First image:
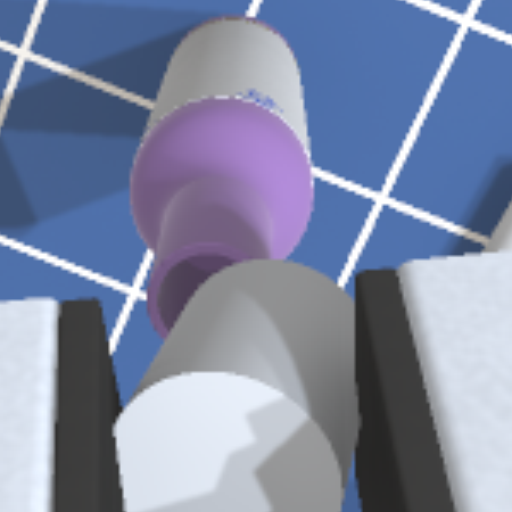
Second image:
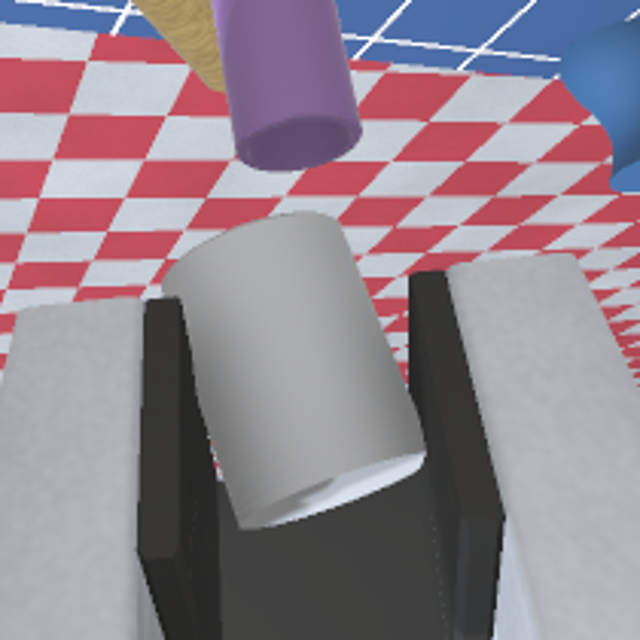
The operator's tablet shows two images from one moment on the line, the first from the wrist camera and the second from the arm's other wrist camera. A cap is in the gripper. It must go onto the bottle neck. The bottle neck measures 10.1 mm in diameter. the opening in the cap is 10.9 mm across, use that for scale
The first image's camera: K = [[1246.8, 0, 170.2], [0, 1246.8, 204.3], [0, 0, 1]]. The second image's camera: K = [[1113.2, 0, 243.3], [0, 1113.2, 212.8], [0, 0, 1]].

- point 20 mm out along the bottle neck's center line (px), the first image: (196, 419)
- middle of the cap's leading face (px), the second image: (250, 257)
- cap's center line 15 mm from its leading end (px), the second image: (320, 445)
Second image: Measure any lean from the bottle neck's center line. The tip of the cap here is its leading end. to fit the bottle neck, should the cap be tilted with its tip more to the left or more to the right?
right
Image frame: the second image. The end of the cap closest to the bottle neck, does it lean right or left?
It leans left.
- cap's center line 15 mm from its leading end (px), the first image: (233, 452)
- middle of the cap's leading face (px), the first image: (275, 349)
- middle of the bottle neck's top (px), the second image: (299, 145)
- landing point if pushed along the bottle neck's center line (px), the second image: (234, 153)
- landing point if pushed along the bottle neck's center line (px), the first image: (274, 303)
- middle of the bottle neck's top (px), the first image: (209, 302)
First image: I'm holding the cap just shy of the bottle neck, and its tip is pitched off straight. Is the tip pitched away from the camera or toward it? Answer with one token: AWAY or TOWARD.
TOWARD
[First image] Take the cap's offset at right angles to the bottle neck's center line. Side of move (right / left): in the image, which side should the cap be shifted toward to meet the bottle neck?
Left
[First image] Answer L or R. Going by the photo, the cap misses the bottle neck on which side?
R
